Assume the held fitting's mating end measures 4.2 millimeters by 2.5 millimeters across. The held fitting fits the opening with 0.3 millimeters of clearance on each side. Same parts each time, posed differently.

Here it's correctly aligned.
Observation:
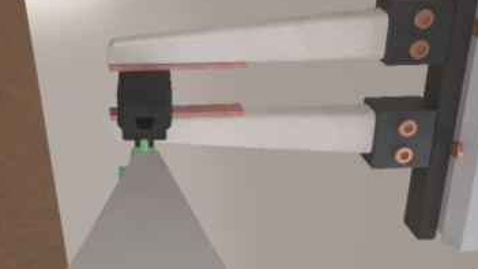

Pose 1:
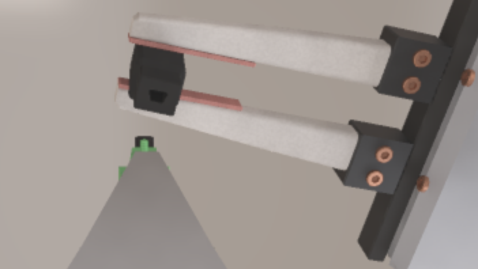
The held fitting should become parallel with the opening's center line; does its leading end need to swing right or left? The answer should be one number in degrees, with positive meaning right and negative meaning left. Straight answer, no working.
0.0
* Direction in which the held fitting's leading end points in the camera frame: [0.00, -0.43, 0.90]

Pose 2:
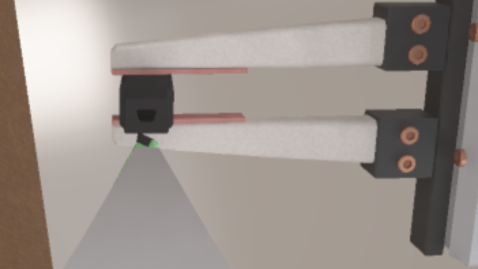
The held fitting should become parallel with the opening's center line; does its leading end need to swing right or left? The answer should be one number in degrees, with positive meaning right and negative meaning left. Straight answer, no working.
0.2
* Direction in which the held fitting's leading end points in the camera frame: [0.00, -0.43, 0.90]
